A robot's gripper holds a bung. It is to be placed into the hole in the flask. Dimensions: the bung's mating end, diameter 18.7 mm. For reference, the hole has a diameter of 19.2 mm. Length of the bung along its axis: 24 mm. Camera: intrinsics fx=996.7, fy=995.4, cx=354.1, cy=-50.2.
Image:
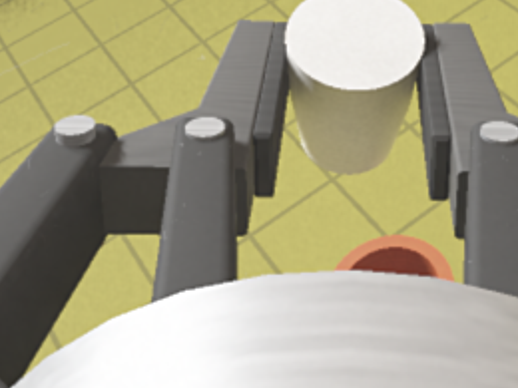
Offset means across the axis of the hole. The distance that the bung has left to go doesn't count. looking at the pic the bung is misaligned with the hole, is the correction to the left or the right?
to the left
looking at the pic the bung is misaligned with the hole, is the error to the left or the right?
to the right
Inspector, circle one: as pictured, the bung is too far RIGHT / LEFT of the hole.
Right
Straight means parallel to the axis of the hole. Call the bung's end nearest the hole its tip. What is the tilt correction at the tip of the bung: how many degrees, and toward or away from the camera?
9.8° toward the camera
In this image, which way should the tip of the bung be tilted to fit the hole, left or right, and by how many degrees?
Right, 12.9 degrees
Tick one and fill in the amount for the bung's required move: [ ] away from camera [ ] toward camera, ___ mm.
Away from camera, 2.3 mm
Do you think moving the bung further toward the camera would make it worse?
Yes
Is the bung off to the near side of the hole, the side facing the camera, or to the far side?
near
